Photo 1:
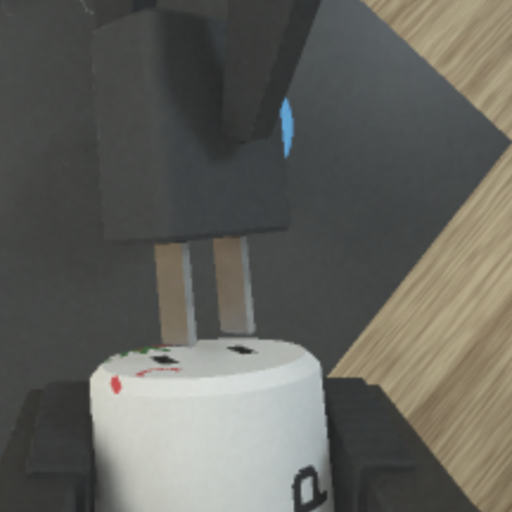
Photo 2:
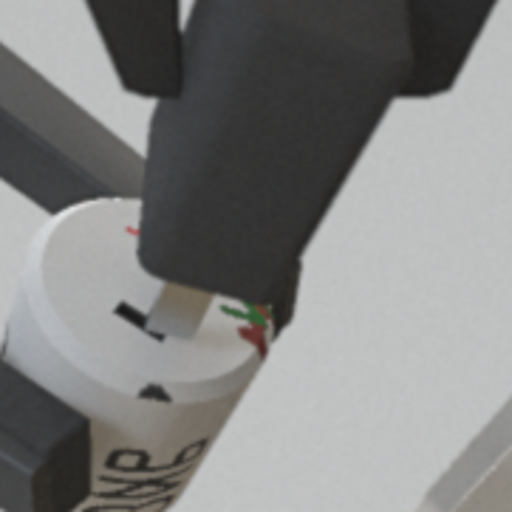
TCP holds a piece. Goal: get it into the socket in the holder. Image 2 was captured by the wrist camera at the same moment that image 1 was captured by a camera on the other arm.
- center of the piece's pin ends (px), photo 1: x=209, y=339
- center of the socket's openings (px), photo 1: x=203, y=354
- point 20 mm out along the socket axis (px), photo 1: x=192, y=226
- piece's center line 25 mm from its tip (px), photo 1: x=196, y=181
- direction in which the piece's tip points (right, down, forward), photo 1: [0.08, 0.99, -0.10]
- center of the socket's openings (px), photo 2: x=163, y=293
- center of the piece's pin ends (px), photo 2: x=170, y=295
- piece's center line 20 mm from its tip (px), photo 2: x=221, y=185
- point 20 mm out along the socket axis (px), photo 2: x=212, y=185
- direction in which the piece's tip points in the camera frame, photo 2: [-0.34, 0.50, 0.80]
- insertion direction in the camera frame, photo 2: [-0.34, 0.50, 0.80]
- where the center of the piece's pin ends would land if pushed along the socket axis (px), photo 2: x=165, y=305
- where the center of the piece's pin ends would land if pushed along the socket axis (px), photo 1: x=210, y=352
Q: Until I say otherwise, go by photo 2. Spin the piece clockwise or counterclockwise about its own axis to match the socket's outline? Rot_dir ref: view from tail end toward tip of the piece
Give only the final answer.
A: clockwise
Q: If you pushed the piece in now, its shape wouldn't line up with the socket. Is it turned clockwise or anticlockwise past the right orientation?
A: It's turned anticlockwise past it.
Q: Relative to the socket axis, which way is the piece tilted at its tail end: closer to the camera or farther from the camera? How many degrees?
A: 0 deg
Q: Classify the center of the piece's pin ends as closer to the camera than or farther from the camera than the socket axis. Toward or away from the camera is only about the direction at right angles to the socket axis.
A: closer
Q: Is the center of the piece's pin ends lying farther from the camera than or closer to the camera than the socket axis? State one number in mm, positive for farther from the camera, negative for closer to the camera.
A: -2
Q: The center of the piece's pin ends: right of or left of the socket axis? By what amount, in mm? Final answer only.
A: 1 mm right
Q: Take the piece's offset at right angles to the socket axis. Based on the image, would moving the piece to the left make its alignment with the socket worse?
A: No
